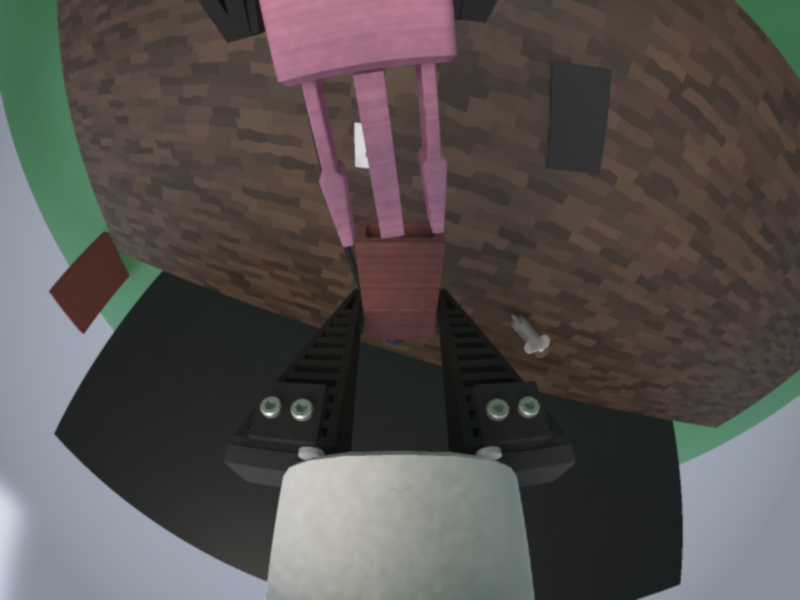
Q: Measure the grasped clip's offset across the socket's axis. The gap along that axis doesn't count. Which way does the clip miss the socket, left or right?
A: left
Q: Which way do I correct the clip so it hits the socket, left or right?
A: right
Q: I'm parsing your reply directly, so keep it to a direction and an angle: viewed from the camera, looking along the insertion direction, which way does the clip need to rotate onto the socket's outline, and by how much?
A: clockwise 6°
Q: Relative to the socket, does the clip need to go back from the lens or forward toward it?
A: Back from the lens, 32.4 mm.
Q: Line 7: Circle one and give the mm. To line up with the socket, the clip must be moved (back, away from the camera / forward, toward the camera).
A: Back, away from the camera, 32.4 mm
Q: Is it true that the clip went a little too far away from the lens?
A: No
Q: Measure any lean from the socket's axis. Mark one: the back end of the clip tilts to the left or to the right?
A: left
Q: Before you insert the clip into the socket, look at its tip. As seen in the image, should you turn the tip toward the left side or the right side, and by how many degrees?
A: The left side, 6 degrees
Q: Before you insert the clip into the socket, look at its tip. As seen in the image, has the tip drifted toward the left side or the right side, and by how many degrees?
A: The right side, 6 degrees
